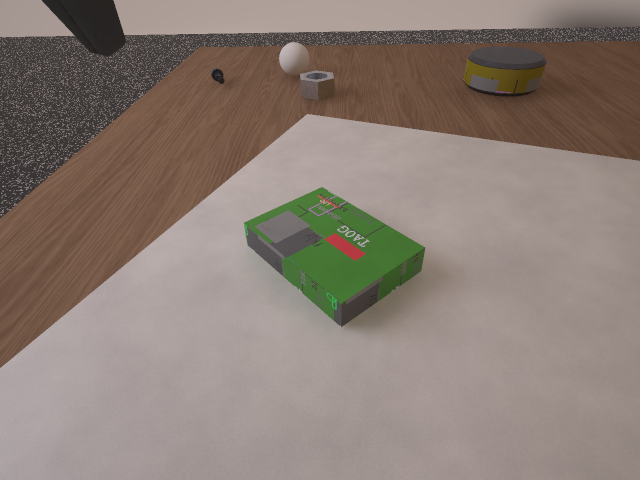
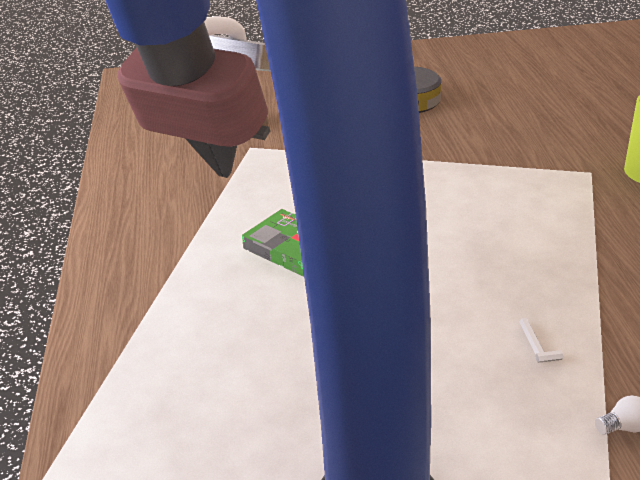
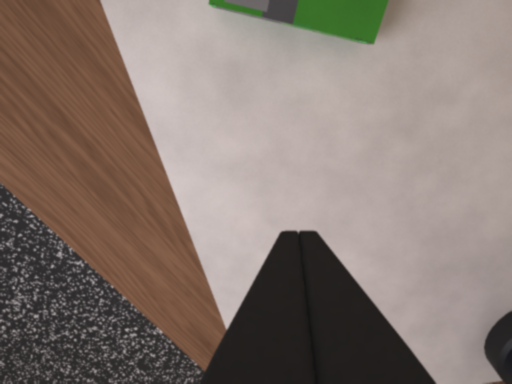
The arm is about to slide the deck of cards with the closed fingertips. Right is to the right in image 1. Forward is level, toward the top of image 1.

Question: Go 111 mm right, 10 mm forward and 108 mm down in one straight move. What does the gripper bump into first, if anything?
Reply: Nothing
